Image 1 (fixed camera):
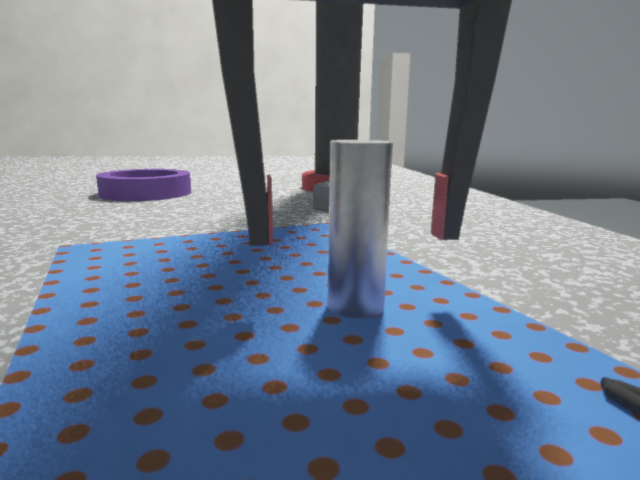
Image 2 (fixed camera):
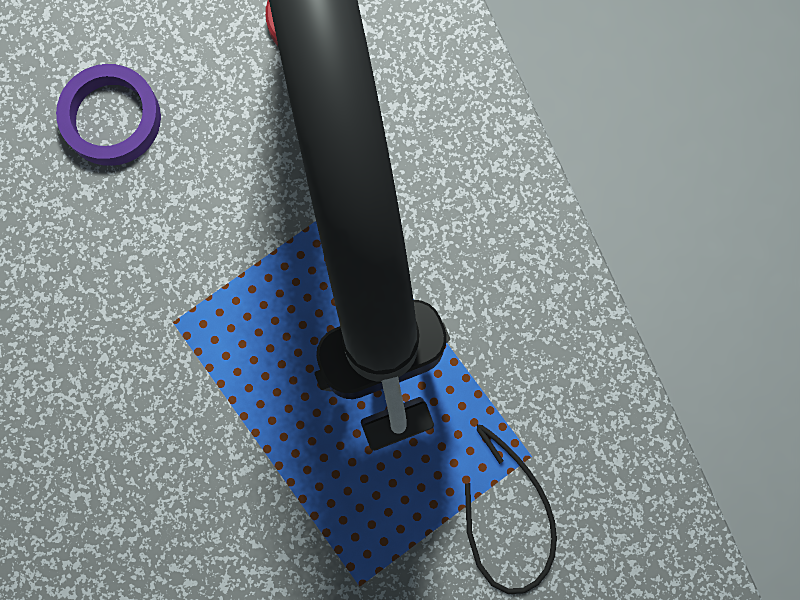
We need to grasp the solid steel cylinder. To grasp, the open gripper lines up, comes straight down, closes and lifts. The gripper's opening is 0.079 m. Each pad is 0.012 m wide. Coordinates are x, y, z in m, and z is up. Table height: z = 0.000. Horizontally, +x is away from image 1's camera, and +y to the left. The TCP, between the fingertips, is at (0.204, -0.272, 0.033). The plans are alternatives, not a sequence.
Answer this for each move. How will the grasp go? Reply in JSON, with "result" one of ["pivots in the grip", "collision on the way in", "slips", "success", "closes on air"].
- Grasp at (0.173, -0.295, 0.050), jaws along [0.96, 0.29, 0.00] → {"result": "collision on the way in"}
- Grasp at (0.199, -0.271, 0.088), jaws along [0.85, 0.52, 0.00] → {"result": "closes on air"}
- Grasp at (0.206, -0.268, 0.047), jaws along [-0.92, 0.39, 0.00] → {"result": "success"}
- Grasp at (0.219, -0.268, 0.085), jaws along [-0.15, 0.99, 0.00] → {"result": "closes on air"}
